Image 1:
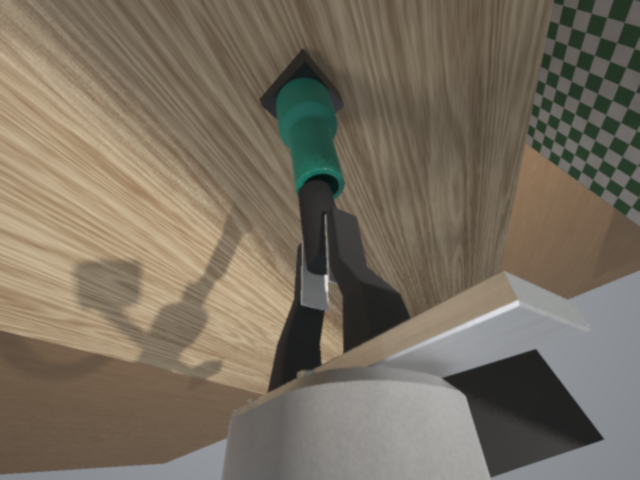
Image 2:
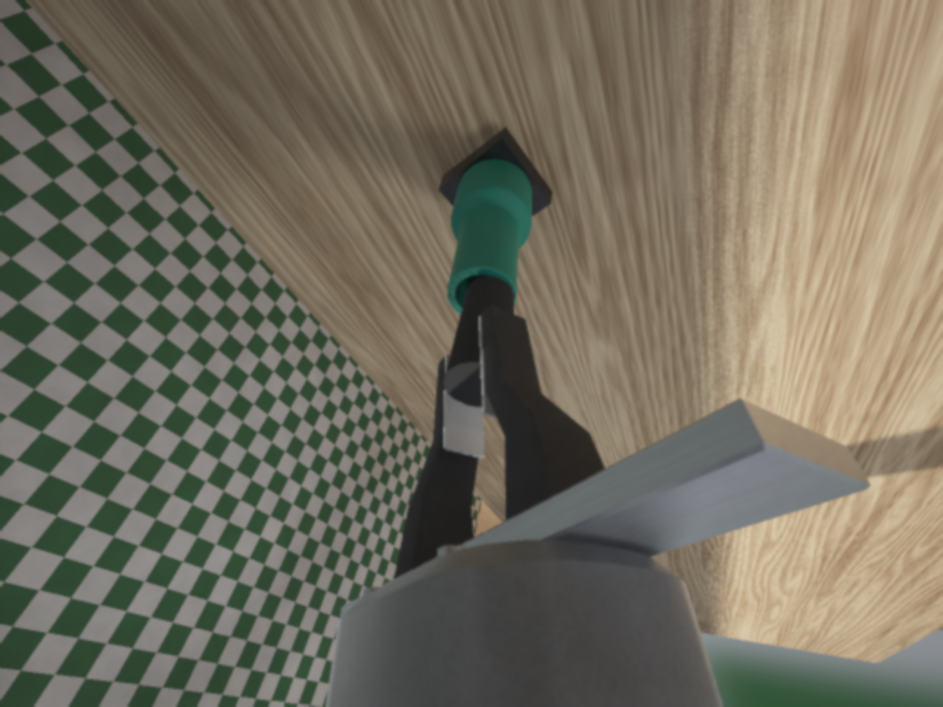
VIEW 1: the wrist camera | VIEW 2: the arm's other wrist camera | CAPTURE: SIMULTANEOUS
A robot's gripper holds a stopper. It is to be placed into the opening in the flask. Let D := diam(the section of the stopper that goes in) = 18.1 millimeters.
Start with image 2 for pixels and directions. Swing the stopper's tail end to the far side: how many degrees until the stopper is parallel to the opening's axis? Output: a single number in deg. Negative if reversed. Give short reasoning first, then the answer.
If it were straight, the stopper would be seen about 39° from end-on
It's seen about 38° from end-on
Its tail end leans 39 - 38 = 1° to the near side, so its tip points to the far side
Final answer: +1

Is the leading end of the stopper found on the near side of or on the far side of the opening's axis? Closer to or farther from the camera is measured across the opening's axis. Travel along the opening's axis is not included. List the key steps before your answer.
Image 2: tip at (490, 295), opening at (481, 296)
Image 1: tip at (314, 192), opening at (320, 188)
Let g be the gap along the axis, d the offset away from image 2's camera, and s the offset to the right in image 2
s ≈ 3.0 mm
In image 2 it looks -0.5 mm out along the axis: 0.63 g + 0.78 d - 0.01 s = -0.5
In image 1 it looks 1.6 mm out along the axis: 0.71 g - 0.69 d - 0.15 s = 1.6
Solving: g = 1.3 mm, d = -1.6 mm
Final answer: near side
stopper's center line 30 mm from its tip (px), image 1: (325, 242)
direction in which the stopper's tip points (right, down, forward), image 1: [-0.16, -0.81, 0.56]
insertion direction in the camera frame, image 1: [-0.14, -0.81, 0.57]
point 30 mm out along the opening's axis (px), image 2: (473, 359)
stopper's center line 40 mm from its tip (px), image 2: (477, 384)
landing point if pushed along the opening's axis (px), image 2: (490, 293)
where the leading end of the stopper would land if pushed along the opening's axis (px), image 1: (314, 190)
